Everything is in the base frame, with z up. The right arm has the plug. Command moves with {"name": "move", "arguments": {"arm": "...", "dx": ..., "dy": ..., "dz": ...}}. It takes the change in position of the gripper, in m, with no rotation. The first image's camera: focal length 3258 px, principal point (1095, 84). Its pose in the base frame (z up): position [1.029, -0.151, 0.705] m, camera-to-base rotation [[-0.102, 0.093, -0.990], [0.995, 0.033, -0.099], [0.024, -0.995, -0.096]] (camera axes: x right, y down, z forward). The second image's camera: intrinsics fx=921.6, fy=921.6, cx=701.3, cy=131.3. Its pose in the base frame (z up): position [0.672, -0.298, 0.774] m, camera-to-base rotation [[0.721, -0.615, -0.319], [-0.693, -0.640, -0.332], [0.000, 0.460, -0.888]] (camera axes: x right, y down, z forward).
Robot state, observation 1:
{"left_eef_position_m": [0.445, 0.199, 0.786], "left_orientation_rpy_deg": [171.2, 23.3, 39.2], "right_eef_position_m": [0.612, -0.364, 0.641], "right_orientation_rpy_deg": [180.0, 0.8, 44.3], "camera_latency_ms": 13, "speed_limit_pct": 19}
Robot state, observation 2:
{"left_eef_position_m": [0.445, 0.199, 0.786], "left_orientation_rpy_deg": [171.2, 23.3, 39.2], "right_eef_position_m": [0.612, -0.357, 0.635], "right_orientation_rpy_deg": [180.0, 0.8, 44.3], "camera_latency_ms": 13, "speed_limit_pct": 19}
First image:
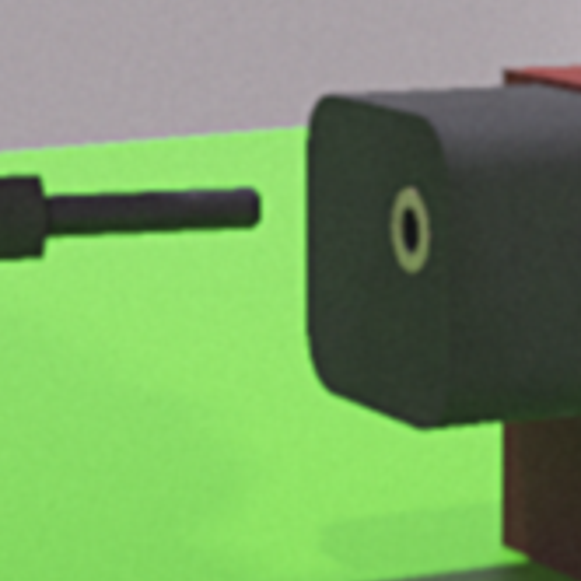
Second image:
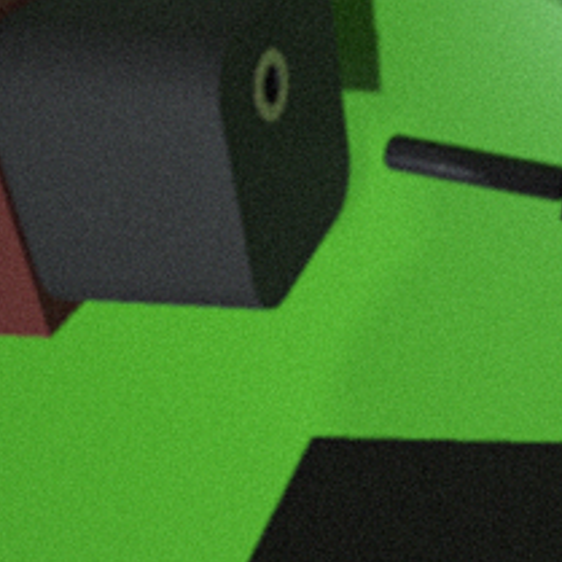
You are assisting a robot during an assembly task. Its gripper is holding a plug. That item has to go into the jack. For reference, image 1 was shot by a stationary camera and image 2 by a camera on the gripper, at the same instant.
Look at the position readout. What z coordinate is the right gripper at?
0.635 m
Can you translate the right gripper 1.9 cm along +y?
{"name": "move", "arguments": {"arm": "right", "dx": 0.000, "dy": 0.019, "dz": 0.000}}
